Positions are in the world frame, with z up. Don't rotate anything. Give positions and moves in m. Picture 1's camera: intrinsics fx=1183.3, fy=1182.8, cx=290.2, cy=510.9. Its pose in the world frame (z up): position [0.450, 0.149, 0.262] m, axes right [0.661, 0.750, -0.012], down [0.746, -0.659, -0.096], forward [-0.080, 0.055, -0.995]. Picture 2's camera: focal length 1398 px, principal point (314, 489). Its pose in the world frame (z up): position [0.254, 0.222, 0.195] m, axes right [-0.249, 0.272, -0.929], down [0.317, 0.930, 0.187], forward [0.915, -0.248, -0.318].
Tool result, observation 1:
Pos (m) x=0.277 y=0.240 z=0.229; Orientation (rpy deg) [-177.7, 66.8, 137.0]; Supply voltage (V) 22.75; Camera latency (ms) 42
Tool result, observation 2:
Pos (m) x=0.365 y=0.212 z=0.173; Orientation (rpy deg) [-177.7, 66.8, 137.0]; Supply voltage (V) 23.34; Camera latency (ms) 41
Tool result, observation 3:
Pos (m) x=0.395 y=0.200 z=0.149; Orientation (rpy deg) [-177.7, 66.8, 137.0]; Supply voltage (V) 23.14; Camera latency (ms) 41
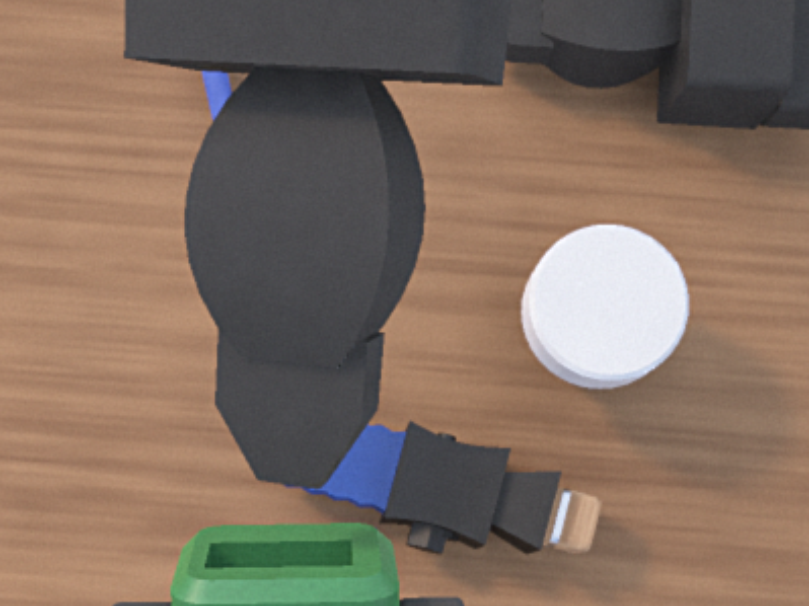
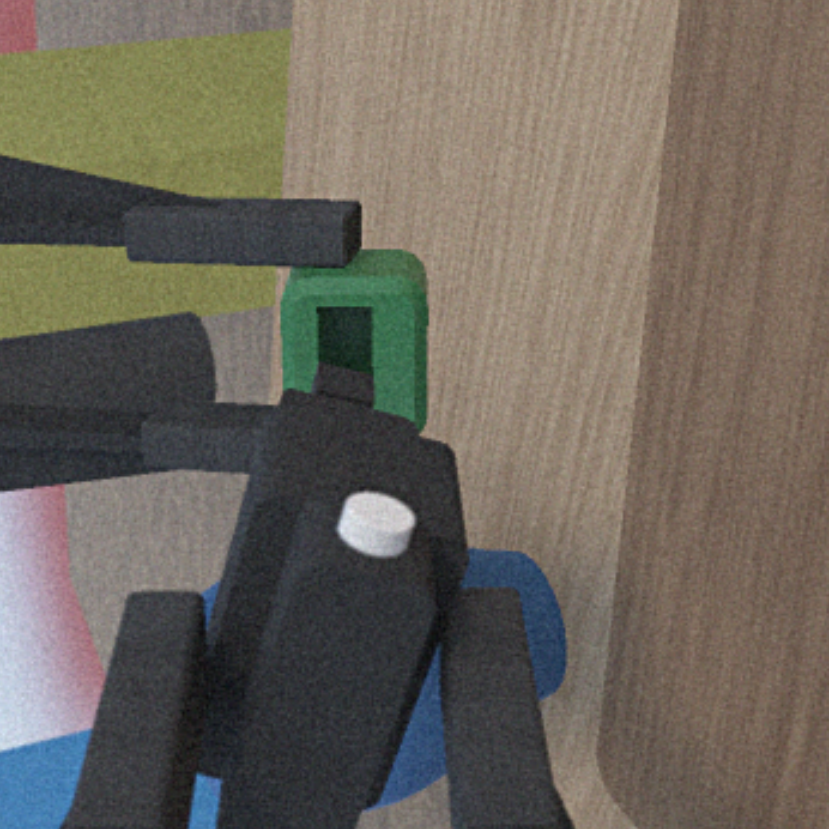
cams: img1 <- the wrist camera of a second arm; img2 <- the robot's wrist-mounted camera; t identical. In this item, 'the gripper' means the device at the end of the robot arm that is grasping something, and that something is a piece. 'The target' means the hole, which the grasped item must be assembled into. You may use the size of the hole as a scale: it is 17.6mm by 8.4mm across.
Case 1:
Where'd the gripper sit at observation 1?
x=0.277 y=0.240 z=0.229
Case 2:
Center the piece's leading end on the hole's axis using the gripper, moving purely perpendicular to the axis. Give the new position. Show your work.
Now at x=0.395 y=0.200 z=0.149
Move by x=-0.002 y=-0.001 z=-0.002
x: 0.395 - 0.002 = 0.393
y: 0.200 - 0.001 = 0.199
z: 0.149 - 0.002 = 0.147
Answer: x=0.393 y=0.199 z=0.147
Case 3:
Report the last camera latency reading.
41 ms
